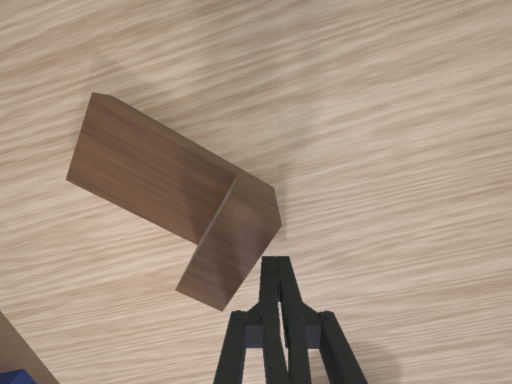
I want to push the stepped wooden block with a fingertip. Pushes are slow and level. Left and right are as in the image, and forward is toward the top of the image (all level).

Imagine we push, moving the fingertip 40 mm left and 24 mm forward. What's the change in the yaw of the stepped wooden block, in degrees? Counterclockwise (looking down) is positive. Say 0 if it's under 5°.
-20
